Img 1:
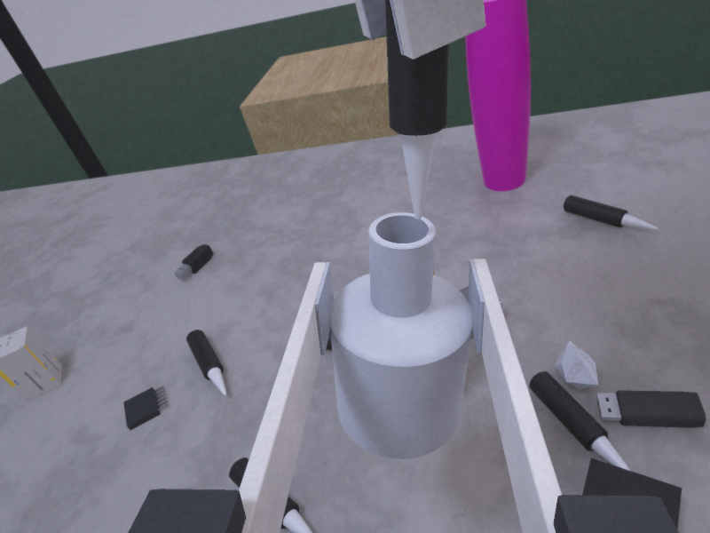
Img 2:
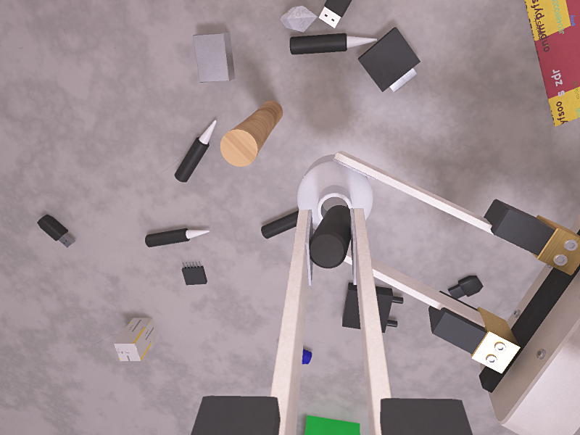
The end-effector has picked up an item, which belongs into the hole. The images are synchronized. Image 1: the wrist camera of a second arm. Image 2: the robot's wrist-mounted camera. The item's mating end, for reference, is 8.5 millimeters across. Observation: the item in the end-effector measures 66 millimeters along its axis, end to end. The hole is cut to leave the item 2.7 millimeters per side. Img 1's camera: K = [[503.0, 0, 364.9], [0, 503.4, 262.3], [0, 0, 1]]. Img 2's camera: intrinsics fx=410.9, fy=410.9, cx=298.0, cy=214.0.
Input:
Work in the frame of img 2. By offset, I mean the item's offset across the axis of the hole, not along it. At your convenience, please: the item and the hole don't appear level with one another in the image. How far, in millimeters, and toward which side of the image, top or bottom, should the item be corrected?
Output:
Toward the bottom, 2.2 mm
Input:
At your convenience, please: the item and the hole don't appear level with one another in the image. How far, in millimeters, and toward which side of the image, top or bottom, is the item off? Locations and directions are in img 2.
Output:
Toward the top, 2.2 mm
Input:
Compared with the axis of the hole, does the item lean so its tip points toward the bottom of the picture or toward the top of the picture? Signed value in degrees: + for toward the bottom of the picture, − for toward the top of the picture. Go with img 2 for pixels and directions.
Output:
0
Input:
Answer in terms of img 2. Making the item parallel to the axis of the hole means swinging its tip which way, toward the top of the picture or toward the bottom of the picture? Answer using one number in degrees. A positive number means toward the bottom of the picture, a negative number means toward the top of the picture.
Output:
0
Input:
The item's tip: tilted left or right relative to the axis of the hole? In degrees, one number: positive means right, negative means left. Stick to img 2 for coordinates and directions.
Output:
6
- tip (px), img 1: [418, 217]
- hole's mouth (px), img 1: [402, 228]
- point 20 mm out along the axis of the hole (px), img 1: [403, 157]
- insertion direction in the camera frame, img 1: [0.03, 0.81, 0.59]
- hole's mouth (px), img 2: [334, 210]
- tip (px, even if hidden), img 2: [344, 208]
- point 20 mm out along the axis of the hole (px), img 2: [334, 220]
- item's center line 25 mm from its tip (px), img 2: [339, 221]
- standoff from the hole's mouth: 5.4 mm
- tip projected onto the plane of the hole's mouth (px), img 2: [344, 206]
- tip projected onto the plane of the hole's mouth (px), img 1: [417, 236]
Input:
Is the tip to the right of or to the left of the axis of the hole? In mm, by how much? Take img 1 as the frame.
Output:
4.0 mm right
